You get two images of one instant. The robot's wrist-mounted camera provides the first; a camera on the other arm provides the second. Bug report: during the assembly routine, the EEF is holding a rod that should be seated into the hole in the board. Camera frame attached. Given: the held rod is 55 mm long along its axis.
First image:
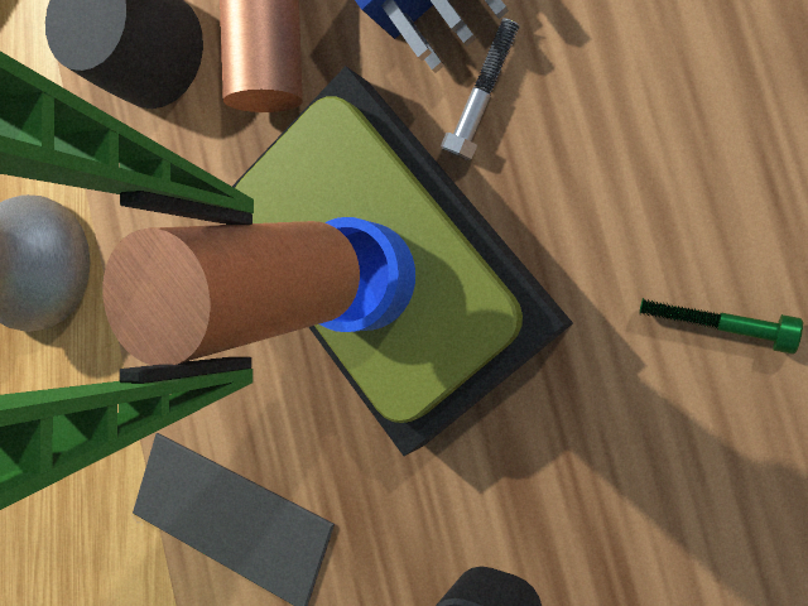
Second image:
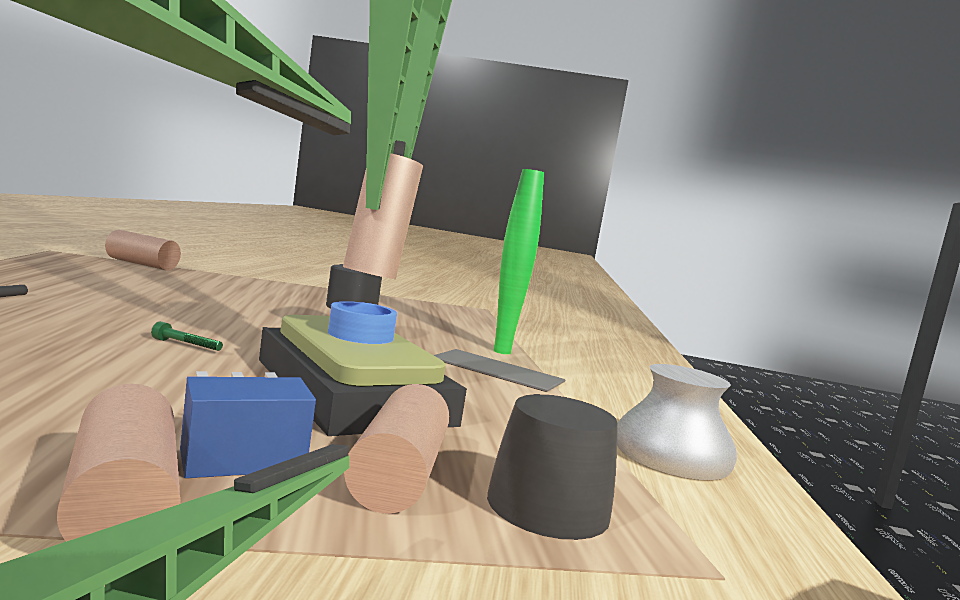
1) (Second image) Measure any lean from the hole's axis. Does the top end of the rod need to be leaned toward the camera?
Yes
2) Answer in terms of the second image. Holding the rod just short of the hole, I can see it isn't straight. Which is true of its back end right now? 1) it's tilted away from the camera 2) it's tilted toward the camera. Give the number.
1
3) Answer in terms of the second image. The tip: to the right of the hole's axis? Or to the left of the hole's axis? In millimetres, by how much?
0.0 mm
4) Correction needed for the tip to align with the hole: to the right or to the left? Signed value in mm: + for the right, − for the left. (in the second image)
0.0
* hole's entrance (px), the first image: (344, 274)
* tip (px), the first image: (314, 272)
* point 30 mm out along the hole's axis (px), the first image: (287, 269)
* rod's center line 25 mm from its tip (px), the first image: (253, 282)
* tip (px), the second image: (369, 273)
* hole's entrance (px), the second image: (364, 308)
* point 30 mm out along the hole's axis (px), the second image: (373, 245)
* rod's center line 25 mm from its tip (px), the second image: (381, 221)
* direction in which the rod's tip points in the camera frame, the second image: [-0.24, 0.97, 0.03]
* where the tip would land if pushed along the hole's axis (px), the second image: (364, 308)
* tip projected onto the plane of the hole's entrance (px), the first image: (345, 275)
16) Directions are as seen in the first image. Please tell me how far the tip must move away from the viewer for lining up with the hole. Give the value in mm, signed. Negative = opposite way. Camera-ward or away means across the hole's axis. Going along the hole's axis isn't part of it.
0.1
